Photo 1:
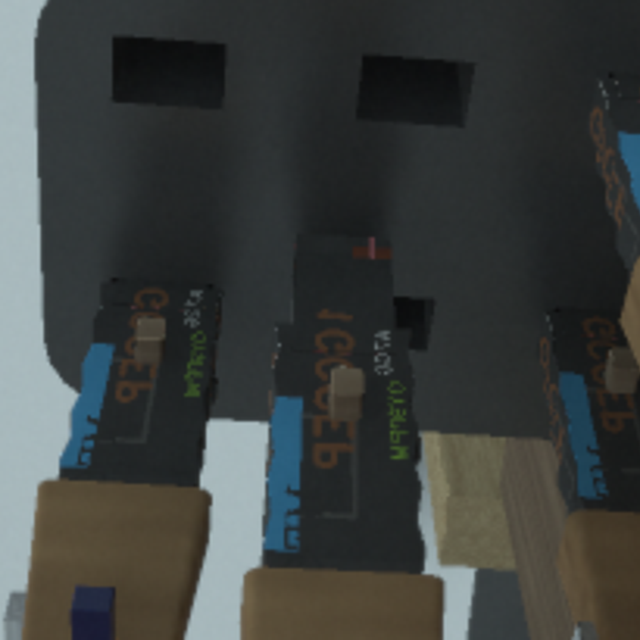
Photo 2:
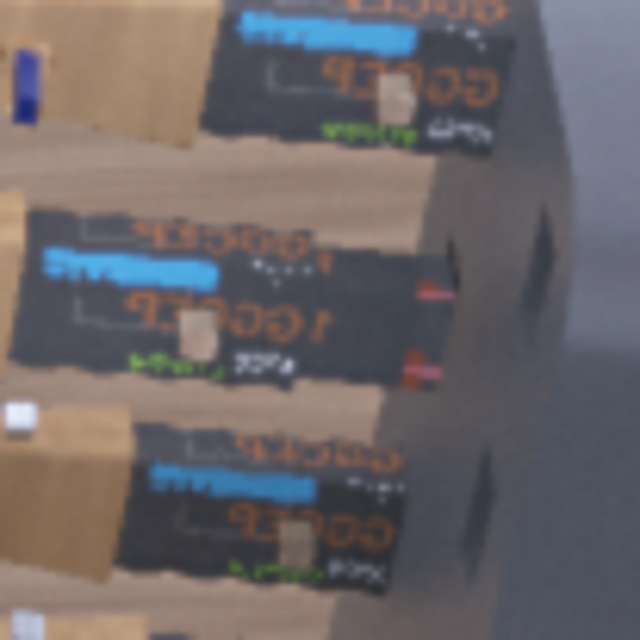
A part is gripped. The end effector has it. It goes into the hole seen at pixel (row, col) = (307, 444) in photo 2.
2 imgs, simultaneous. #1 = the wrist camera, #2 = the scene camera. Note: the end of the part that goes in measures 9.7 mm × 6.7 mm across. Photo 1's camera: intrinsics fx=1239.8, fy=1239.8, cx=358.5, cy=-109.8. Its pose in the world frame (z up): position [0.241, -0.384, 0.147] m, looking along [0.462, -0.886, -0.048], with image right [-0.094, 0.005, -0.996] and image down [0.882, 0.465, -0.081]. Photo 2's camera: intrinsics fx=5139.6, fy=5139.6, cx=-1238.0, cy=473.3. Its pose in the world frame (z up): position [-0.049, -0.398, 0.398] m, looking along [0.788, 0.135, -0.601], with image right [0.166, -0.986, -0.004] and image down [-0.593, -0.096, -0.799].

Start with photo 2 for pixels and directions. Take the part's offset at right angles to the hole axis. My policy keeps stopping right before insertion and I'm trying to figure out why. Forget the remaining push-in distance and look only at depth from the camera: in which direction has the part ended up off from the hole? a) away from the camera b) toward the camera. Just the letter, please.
b
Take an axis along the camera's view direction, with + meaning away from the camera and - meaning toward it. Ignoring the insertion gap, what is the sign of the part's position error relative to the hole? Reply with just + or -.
-
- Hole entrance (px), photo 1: [381, 322]
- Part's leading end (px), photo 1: [340, 258]
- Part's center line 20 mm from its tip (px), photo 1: [341, 423]
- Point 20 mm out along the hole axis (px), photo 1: [386, 483]
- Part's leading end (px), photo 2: [443, 324]
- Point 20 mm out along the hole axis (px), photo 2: [214, 286]
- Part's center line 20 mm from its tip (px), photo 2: [207, 303]
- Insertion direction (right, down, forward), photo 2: [0.99, 0.10, -0.14]
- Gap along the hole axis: 2.0 mm
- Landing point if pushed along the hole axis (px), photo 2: [467, 326]
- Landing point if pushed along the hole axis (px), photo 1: [341, 244]
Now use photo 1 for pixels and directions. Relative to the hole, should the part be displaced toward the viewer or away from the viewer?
Away from the viewer
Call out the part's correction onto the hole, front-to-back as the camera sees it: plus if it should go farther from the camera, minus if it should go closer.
+11.3 mm
